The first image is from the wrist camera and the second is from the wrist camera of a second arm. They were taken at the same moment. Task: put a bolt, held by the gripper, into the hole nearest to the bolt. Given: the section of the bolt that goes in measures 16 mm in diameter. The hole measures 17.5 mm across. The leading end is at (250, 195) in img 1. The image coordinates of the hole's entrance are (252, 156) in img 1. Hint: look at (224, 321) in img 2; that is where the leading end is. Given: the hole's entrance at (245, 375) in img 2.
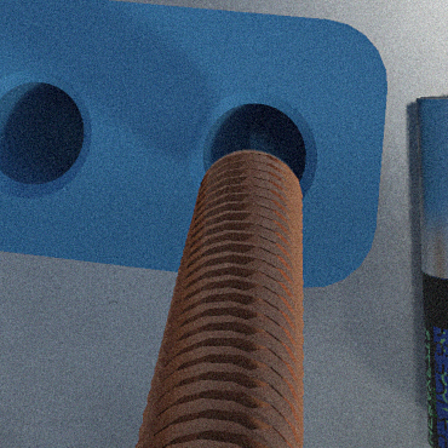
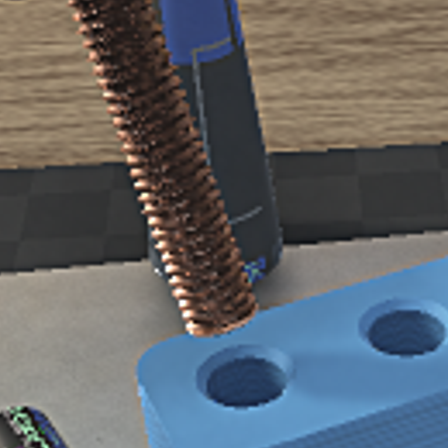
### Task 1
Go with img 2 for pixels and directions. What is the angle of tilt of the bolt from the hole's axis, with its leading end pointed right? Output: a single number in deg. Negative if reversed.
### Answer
12
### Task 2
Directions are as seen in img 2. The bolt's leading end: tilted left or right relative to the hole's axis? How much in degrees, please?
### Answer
Right, 12°
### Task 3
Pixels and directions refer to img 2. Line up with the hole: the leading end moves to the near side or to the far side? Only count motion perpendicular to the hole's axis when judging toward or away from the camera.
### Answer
Near side
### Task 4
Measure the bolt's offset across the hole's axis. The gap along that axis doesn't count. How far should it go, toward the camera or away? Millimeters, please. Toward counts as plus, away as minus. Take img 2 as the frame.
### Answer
+4 mm
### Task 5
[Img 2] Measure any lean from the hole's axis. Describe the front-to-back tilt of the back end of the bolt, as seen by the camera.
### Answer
Leaning away from the camera
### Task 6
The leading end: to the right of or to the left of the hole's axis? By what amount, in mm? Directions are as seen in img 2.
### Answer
Left, 3 mm
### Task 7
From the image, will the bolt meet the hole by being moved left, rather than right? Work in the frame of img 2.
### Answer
No
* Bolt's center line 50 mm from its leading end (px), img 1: (222, 431)
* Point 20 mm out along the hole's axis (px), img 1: (231, 168)
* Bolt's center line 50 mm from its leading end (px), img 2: (141, 90)
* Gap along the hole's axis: 12 mm
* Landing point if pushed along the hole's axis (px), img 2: (229, 365)
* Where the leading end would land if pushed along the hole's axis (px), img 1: (260, 186)
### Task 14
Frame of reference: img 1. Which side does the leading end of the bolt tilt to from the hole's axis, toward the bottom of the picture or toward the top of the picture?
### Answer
Up
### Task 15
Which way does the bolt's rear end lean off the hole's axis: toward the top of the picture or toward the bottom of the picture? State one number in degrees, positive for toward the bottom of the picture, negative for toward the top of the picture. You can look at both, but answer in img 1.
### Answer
20
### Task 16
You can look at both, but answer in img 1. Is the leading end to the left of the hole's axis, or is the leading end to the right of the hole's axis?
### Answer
Right
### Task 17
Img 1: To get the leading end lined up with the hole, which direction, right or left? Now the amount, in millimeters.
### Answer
Left, 1 mm
